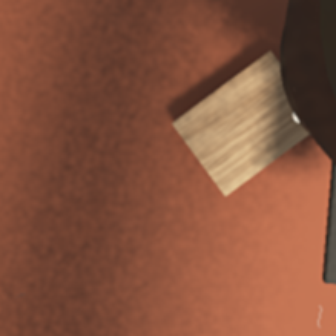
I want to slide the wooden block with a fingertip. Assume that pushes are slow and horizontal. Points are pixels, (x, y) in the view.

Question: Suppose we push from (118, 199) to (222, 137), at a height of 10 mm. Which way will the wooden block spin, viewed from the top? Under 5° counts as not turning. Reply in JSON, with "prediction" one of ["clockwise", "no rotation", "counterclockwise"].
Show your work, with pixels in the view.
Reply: In the view, it goes mostly right.
The center of mass is at (246, 122).
The push's line passes through the center of mass.
Pushing right, through the center of mass, slides it with almost no turn.
Answer: {"prediction": "no rotation"}
